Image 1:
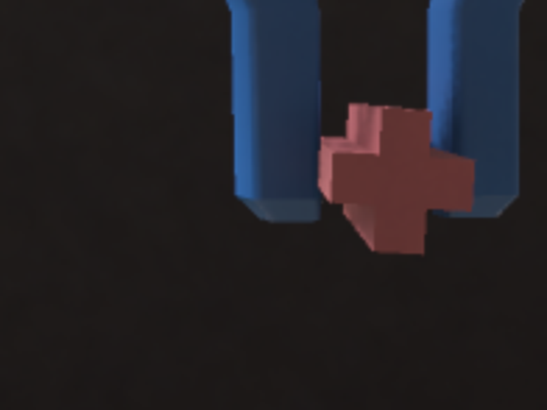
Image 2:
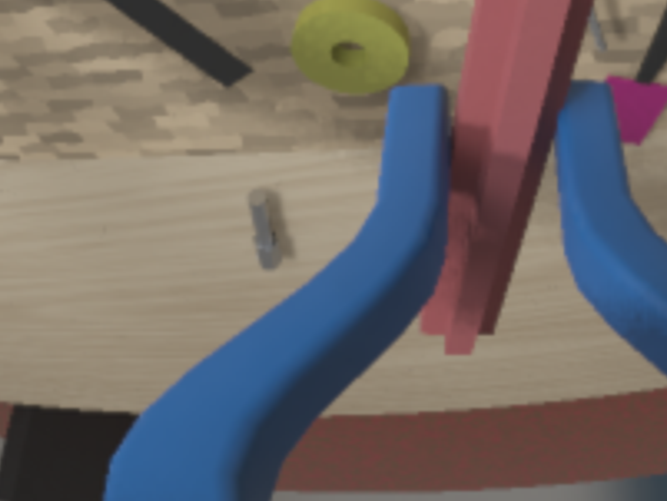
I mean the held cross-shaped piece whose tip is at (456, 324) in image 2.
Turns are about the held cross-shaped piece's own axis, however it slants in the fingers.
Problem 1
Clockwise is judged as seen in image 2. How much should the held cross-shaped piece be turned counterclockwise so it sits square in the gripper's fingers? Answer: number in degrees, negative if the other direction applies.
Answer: -4
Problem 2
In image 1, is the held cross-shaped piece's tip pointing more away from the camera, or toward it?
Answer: Toward
